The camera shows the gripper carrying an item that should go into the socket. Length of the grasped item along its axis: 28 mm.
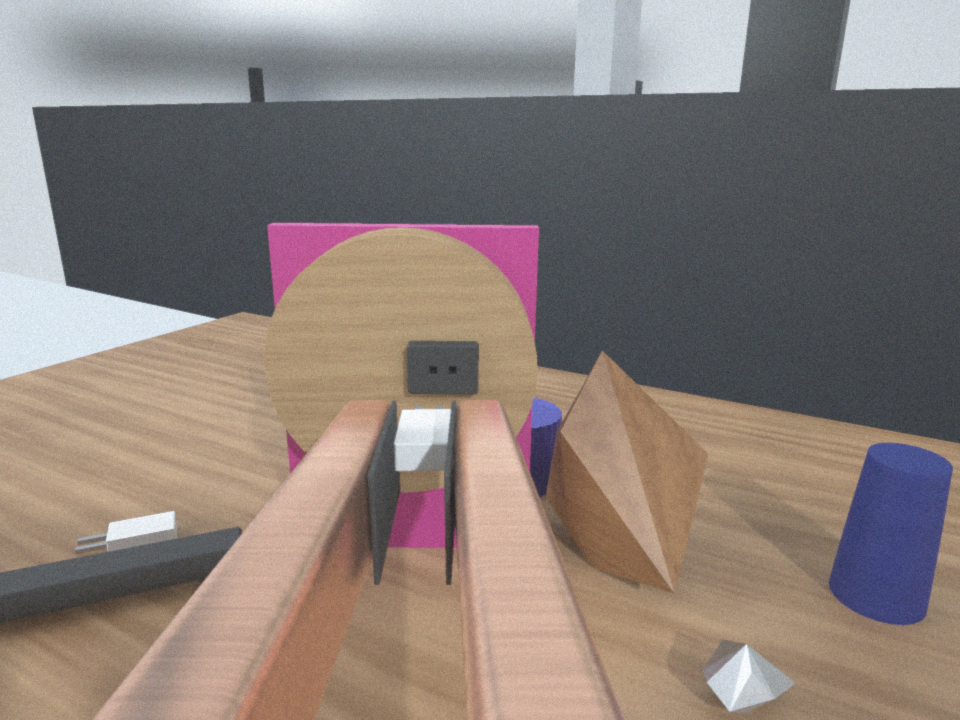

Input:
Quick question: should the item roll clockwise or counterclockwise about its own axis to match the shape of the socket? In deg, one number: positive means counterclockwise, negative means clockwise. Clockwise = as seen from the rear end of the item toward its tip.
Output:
-1
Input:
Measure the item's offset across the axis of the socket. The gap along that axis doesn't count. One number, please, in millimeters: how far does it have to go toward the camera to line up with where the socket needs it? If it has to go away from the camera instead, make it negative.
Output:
+3.8 mm
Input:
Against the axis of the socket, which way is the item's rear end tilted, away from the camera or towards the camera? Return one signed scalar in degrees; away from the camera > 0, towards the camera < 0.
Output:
-3
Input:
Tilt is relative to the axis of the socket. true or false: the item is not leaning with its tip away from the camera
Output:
false
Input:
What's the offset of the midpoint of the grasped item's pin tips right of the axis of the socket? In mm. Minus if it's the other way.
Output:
-1.7
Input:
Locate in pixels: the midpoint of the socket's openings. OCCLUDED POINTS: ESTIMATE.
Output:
[442, 370]
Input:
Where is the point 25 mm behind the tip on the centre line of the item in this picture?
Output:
[423, 450]
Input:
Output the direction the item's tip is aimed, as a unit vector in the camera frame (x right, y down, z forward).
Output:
[-0.02, -0.28, 0.96]
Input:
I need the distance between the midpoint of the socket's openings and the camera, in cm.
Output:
17.5 cm
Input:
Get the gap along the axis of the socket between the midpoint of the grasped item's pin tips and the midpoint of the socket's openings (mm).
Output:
17.0 mm
